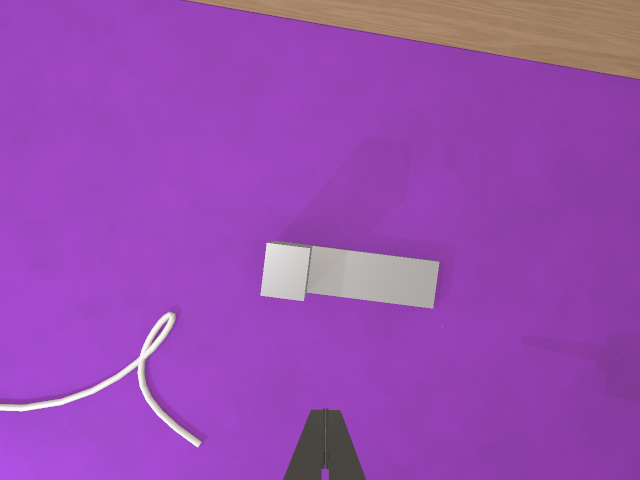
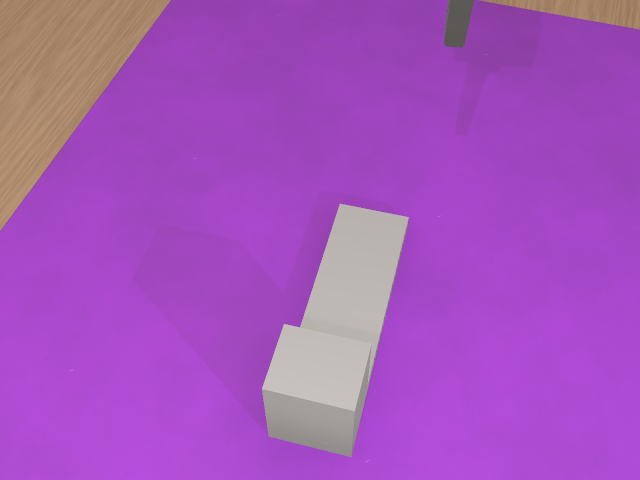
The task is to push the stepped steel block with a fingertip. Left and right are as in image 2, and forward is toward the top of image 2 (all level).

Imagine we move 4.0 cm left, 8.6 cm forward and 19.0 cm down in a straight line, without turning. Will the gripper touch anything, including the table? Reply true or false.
false
